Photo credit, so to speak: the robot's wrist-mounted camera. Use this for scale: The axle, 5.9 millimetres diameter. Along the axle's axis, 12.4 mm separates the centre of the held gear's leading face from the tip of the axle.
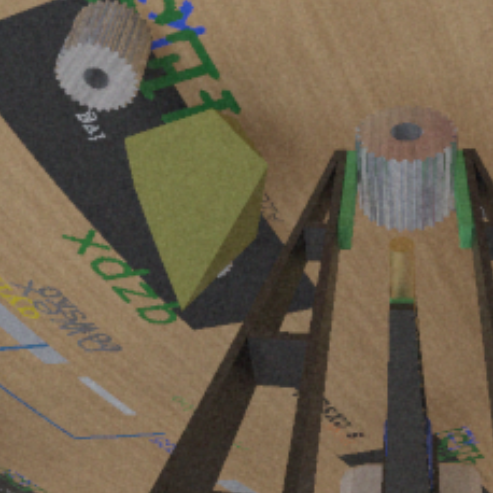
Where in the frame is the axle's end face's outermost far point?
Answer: (401, 237)
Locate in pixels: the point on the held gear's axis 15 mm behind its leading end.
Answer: (406, 144)
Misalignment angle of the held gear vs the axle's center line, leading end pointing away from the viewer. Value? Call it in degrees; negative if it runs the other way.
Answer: 5.9
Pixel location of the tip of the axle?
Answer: (401, 244)
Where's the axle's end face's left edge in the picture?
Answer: (388, 245)
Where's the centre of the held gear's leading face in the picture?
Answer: (406, 199)
